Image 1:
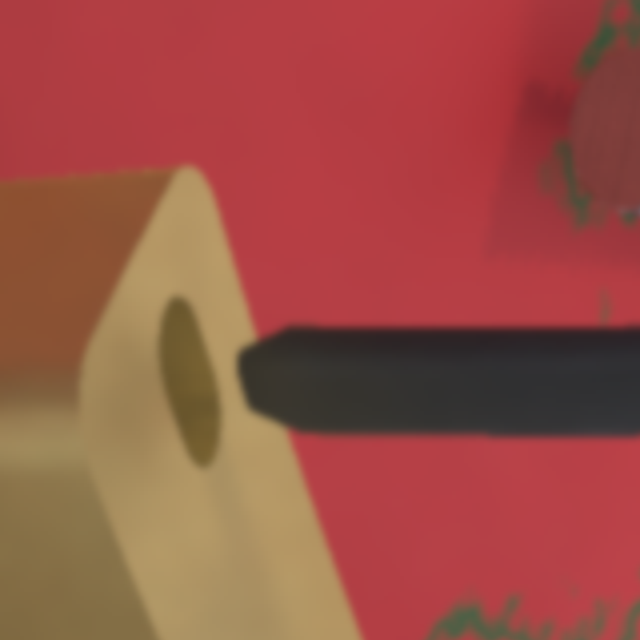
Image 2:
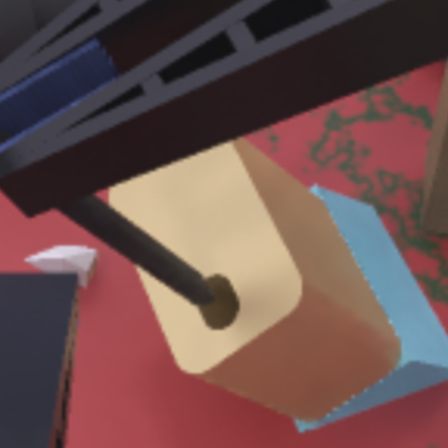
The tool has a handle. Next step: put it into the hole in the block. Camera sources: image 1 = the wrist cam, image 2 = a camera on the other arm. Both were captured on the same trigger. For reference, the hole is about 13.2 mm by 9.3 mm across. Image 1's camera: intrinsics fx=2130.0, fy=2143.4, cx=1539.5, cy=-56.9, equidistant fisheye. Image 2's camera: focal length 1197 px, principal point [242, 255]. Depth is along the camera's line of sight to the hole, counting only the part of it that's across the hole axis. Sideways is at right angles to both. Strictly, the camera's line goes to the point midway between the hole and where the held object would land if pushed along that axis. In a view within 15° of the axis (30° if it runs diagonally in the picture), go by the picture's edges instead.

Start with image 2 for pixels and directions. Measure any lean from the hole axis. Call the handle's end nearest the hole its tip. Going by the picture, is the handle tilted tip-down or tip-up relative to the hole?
tip-down
